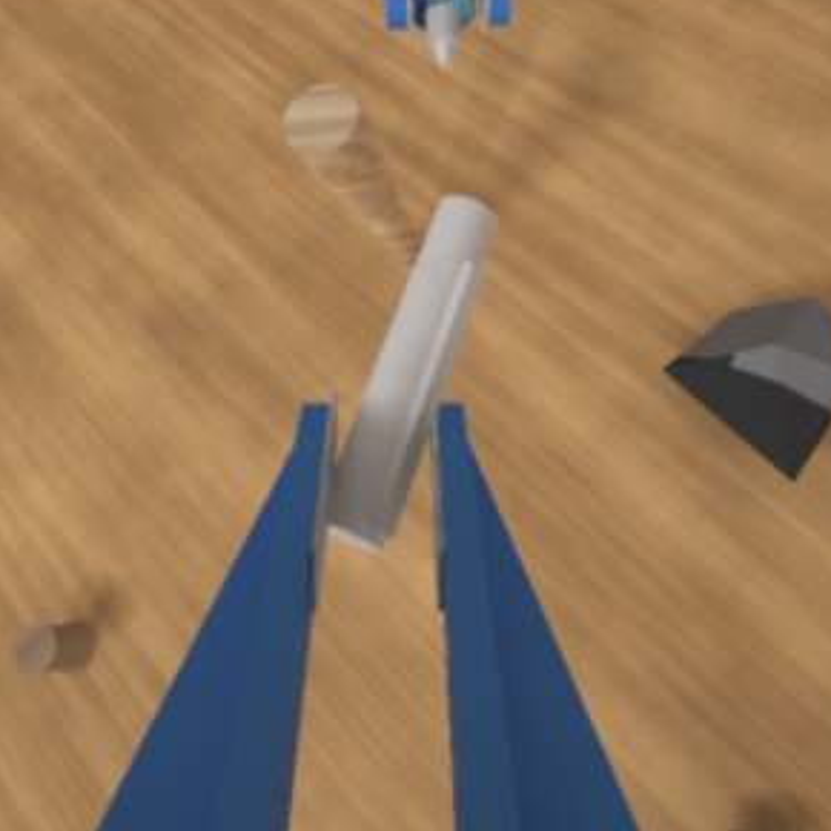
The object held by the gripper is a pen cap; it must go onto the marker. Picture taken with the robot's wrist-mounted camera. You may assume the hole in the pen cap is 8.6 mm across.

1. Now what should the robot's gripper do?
Swing the pen cap's rear end 21° right, pivoting on its leading end. Move the pen cap 3 mm left and 3 mm closer to the camera. Then push it straight on.

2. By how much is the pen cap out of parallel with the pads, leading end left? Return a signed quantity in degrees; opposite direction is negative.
-21

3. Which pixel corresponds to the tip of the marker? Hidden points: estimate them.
[444, 65]

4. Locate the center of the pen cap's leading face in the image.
[468, 211]

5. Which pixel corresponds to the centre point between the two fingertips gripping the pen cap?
[383, 417]

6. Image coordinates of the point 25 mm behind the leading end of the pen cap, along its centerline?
[420, 341]

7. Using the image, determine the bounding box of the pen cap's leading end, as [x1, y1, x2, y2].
[440, 194, 497, 228]

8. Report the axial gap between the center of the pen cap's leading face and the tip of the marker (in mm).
31

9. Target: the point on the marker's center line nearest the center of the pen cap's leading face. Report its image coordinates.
[448, 205]

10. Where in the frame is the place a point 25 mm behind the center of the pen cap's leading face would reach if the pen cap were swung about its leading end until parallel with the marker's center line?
[475, 350]

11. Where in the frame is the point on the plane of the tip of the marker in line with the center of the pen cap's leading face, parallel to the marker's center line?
[462, 72]
